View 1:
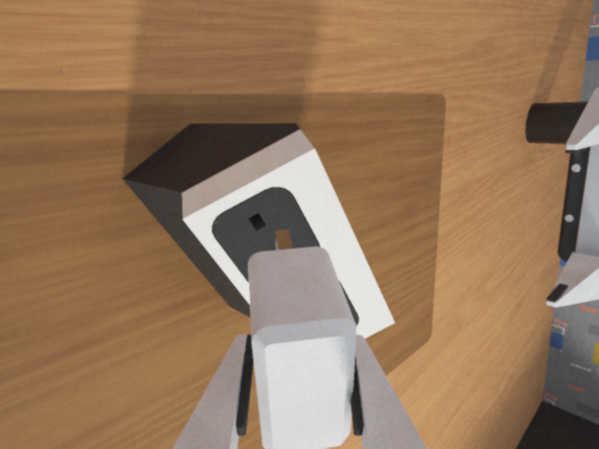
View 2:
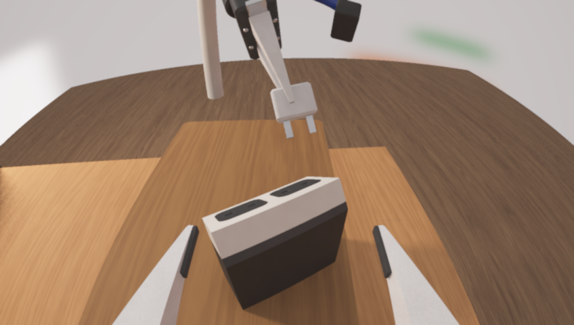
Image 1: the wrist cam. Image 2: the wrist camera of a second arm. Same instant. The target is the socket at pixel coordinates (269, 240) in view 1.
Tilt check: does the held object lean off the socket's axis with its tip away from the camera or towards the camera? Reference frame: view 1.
away

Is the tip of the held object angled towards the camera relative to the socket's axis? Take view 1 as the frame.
no

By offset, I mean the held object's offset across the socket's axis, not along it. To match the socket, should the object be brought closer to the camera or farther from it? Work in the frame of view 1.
Farther

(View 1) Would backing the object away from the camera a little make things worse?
No

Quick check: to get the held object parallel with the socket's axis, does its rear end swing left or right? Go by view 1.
right

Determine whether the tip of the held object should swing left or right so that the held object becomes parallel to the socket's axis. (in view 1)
left

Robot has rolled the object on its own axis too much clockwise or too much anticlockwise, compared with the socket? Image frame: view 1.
clockwise

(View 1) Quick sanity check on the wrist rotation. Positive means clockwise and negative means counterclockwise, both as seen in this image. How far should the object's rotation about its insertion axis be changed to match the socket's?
-24°
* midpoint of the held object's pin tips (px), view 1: (283, 268)
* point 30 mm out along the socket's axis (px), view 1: (284, 286)
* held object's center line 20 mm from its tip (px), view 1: (291, 311)
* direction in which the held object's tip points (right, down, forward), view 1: [-0.14, -0.47, 0.87]
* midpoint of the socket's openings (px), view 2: (295, 187)
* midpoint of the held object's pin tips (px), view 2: (301, 135)
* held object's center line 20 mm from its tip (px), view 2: (296, 115)
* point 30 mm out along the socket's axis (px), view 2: (285, 157)
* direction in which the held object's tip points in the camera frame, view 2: [0.23, 0.97, -0.02]
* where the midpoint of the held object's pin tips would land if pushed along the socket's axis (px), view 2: (315, 180)
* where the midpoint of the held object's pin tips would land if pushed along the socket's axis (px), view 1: (259, 200)
